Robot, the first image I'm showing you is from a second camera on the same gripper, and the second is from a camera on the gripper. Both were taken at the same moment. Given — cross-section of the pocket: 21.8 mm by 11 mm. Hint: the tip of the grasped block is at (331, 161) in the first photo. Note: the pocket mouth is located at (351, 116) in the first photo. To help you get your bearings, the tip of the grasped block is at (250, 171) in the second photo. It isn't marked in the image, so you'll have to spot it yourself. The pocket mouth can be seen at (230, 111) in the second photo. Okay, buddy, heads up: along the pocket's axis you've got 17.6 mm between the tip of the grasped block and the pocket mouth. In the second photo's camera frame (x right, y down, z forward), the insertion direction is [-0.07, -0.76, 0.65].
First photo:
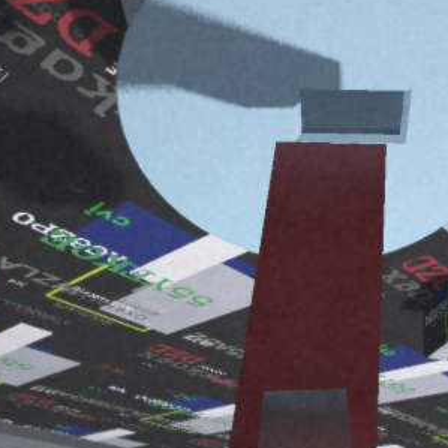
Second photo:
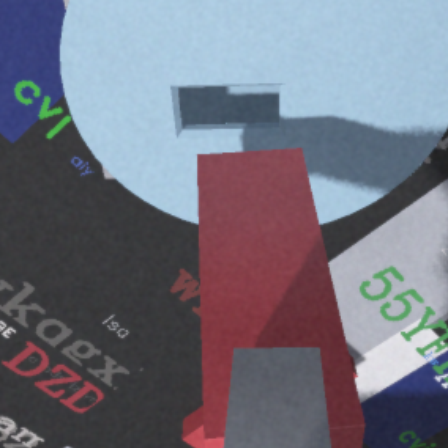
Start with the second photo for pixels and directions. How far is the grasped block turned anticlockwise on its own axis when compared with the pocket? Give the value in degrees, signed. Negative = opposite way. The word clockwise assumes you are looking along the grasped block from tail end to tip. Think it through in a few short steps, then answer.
Across its tip, its midline runs from (199, 174) to (301, 168)
Matched to the pocket, that would run from (198, 174) to (301, 169)
So it's rolled about 1° anticlockwise
Answer: +1

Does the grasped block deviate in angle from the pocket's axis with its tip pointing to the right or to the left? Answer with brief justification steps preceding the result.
Tip at (250, 171)
30 mm back along its center line: (262, 271)
If it were straight, that would be at (257, 282)
The difference has a component of 6.0 px to the right
At about 5.78 px/mm, that's 6.0 / 5.78 = 1.0 mm
Its tail end leans asin(1.0 / 30) = 2° that way, so its tip points to the left
Answer: Left

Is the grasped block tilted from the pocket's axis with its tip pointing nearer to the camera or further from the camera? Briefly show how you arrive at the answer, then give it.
Tip at (250, 171)
30 mm back along its center line: (262, 271)
If it were straight, that would be at (257, 282)
The difference has a component of 10.3 px nearer to the camera
At about 3.8 px/mm, that's 10.3 / 3.8 = 2.7 mm
Its tail end leans asin(2.7 / 30) = 5° that way, so its tip points further from the camera
Answer: Further

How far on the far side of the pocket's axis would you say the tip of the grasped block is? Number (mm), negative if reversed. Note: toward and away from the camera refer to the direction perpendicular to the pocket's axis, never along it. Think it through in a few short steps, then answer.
The second photo: tip at (250, 171), pocket at (230, 111)
The first photo: tip at (331, 161), pocket at (351, 116)
Let g be the gap along the axis, d the offset away from the second photo's camera, and s the offset to the right in the second photo
s ≈ 3.6 mm
In the second photo it looks 11.9 mm out along the axis: 0.57 g + 0.82 d - 0.02 s = 11.9
In the first photo it looks 8.4 mm out along the axis: 0.58 g - 0.81 d = 8.4
Solving: g = 17.7 mm, d = 2.3 mm
Answer: +2.3

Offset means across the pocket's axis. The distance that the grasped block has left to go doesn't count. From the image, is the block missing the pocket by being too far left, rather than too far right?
No

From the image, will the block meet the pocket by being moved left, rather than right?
Yes

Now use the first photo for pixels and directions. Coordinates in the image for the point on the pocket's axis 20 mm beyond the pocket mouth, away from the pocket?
(349, 179)

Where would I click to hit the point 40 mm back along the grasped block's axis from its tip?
(315, 338)

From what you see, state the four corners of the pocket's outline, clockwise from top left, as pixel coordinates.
(299, 93), (404, 94), (399, 138), (301, 136)

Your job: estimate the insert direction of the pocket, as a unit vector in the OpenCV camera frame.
[0.05, -0.81, 0.59]

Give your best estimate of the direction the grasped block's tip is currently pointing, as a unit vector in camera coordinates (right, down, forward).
[0.08, -0.86, 0.51]

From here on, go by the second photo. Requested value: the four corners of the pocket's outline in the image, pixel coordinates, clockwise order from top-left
(177, 91), (280, 88), (279, 131), (182, 133)

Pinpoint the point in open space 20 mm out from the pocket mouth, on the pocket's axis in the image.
(232, 171)

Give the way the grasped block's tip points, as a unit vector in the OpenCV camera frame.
[-0.10, -0.69, 0.72]

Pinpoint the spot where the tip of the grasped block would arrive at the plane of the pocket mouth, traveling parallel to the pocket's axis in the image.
(247, 120)

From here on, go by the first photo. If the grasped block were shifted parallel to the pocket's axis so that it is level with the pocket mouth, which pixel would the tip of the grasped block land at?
(334, 107)

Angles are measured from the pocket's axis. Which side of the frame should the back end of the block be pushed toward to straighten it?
Right
